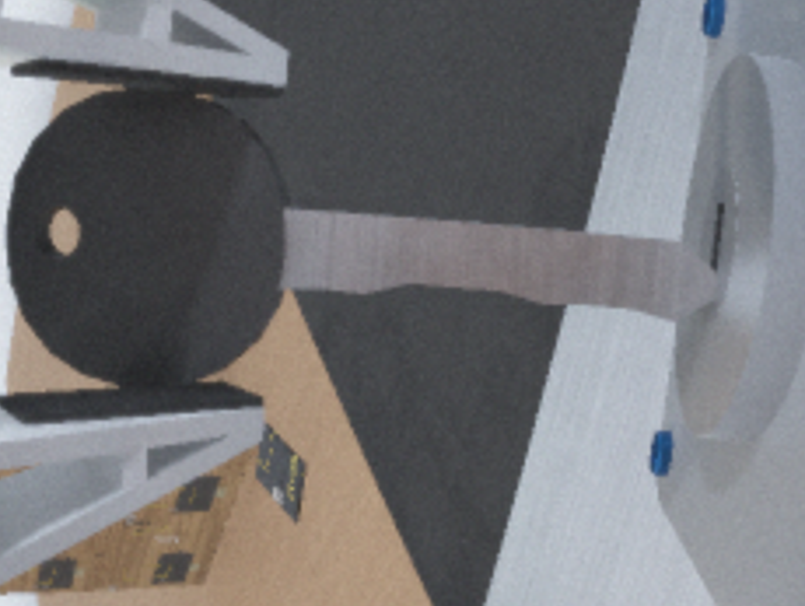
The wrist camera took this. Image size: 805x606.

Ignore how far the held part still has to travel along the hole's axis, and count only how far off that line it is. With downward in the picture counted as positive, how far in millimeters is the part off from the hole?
+3.1 mm
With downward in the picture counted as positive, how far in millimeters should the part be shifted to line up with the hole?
-3.1 mm
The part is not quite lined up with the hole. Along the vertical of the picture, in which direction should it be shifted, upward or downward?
Upward
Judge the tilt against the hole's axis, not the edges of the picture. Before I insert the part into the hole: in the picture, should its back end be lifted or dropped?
Lifted
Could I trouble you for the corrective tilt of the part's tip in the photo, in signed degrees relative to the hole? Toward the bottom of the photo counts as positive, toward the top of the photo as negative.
+2°
